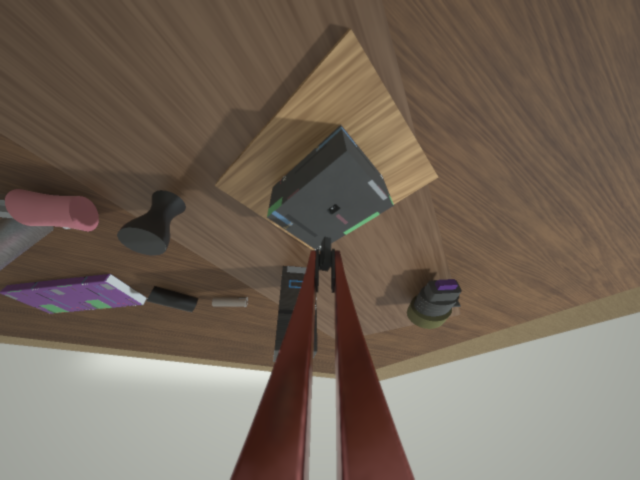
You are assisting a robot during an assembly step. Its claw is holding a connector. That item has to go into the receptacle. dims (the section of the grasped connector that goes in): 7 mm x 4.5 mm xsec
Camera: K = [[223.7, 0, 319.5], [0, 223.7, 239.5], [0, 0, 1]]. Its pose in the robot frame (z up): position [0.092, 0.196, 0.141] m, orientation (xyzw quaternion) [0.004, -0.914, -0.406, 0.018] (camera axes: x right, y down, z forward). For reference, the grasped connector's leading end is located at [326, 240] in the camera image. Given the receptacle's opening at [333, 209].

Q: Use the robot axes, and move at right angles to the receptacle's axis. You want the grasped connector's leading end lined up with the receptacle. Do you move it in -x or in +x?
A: -x
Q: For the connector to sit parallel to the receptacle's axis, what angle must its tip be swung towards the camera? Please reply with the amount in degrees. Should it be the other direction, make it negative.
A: -2
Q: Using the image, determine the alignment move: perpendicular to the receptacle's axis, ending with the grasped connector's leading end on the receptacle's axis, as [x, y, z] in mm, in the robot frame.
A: [-4.5, -12.1, 0.0]
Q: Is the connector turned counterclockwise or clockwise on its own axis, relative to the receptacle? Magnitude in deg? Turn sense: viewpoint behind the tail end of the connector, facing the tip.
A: Counterclockwise, 31°
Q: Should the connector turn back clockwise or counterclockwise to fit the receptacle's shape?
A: clockwise
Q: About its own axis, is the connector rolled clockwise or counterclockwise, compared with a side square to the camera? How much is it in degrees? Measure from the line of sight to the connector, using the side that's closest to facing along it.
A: Clockwise, 18°
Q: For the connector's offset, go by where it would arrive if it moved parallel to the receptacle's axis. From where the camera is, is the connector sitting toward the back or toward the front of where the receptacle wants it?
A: back
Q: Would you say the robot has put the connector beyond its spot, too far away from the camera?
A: Yes
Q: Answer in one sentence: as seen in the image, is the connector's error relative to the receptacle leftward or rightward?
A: Its error is leftward.
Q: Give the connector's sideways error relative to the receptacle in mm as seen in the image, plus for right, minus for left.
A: -5.9 mm
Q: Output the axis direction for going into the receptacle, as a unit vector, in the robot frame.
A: [0.00, 0.00, -1.00]
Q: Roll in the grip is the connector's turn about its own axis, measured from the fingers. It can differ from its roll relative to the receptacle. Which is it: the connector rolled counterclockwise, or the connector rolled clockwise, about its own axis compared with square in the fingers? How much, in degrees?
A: Clockwise, 18°
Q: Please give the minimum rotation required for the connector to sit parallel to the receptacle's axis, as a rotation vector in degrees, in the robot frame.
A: [2, -3, 0]
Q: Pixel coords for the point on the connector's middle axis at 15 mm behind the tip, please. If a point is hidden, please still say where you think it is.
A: [325, 261]
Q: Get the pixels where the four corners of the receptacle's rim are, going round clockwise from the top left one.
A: [325, 210], [335, 203], [341, 208], [331, 215]
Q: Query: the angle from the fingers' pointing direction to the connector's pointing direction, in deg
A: 0°
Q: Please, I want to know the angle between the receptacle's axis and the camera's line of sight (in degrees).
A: 40°
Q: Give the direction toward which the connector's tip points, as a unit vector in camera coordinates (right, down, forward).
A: [0.02, -0.76, 0.64]
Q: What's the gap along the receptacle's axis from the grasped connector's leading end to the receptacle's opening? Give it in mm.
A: 14.1 mm
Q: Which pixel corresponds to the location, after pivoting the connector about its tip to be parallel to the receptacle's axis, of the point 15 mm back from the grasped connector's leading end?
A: [327, 260]
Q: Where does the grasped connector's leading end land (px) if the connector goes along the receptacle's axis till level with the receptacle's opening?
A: [325, 224]
